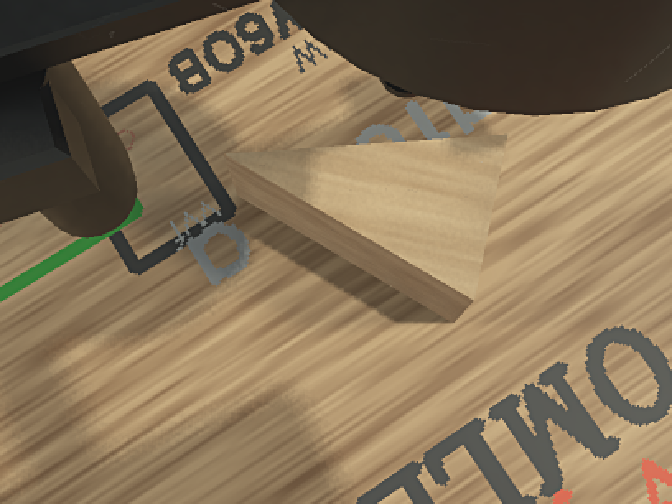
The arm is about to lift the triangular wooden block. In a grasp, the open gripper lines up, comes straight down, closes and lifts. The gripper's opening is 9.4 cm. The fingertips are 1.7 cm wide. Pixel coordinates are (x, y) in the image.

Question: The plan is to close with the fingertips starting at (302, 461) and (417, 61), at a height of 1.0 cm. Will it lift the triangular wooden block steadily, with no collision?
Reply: Yes.
